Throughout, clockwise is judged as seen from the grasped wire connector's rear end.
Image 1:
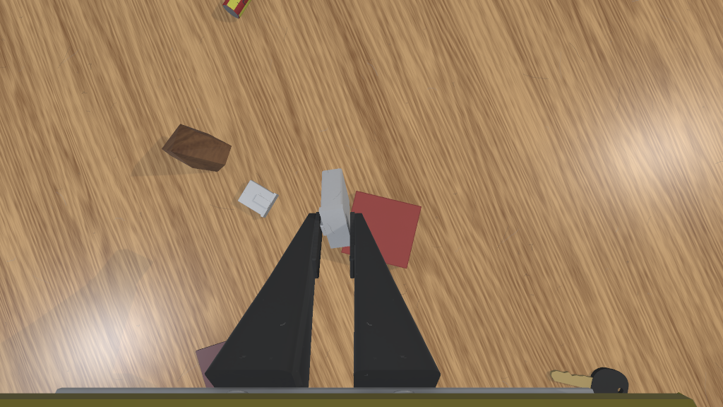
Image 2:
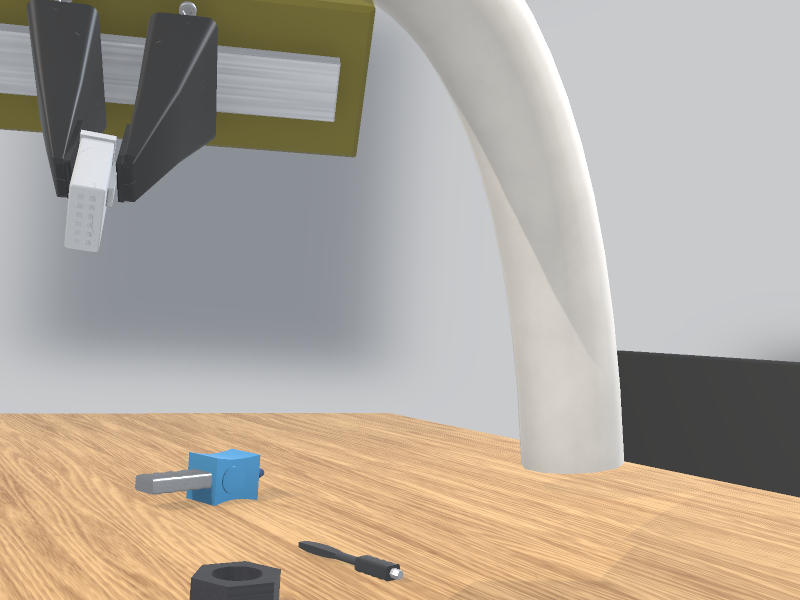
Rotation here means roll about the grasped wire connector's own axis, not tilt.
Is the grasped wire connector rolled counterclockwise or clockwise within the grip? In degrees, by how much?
9° counterclockwise
